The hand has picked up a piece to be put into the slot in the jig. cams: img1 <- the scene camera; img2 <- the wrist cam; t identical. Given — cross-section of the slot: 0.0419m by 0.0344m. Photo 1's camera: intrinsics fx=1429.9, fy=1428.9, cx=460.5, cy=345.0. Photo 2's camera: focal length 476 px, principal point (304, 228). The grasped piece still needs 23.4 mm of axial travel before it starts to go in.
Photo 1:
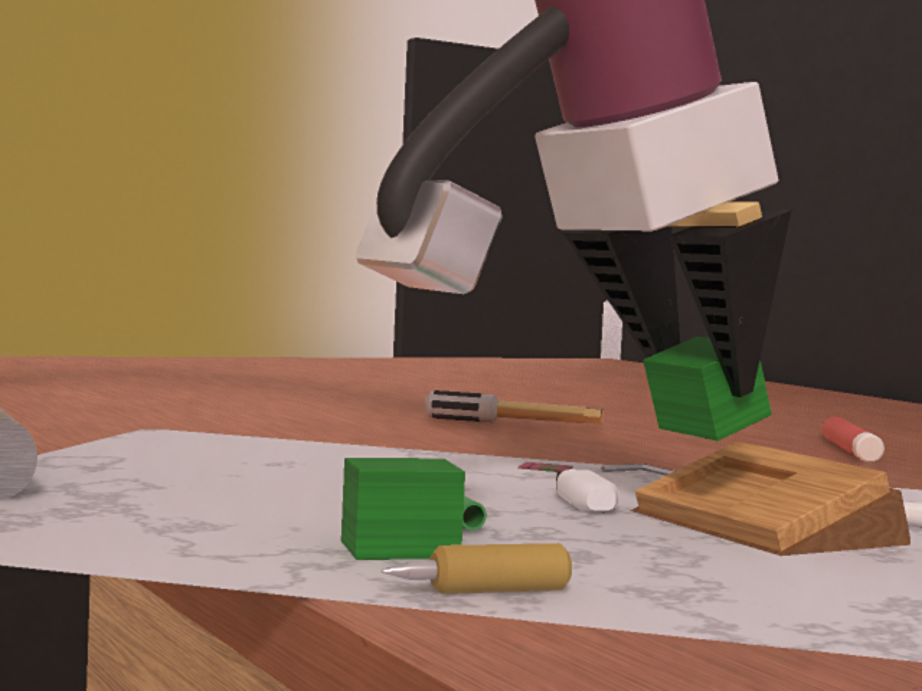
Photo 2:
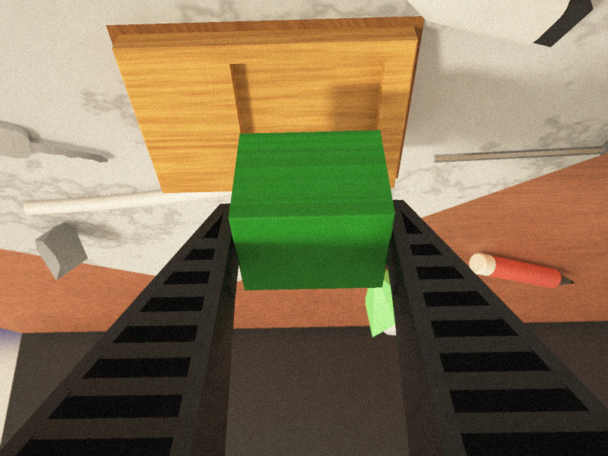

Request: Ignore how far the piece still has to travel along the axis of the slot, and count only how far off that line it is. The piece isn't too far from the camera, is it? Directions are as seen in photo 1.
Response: Yes, it is.
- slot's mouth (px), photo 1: (726, 481)
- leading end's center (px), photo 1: (714, 422)
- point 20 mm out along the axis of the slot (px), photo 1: (715, 432)
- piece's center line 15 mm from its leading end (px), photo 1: (706, 385)
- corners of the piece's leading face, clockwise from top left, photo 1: (659, 429), (711, 404), (772, 415), (717, 441)
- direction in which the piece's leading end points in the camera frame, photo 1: [0.25, 0.94, 0.23]
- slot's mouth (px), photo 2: (308, 115)
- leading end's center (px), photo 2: (310, 171)
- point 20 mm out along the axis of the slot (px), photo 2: (309, 160)
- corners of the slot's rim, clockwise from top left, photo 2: (229, 63), (385, 59), (374, 158), (244, 161)
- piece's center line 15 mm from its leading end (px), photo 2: (311, 213)
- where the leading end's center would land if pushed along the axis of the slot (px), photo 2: (309, 118)
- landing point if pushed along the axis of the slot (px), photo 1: (727, 479)
